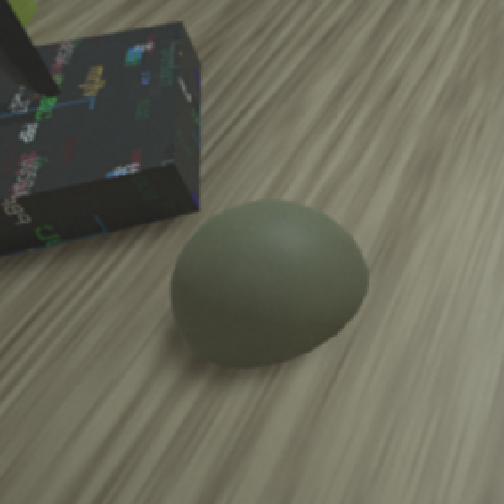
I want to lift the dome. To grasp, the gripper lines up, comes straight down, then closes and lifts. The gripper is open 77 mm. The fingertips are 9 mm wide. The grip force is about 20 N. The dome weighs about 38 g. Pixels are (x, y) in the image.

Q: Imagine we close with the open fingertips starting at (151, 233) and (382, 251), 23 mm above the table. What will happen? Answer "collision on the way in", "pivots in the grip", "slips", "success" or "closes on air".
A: slips
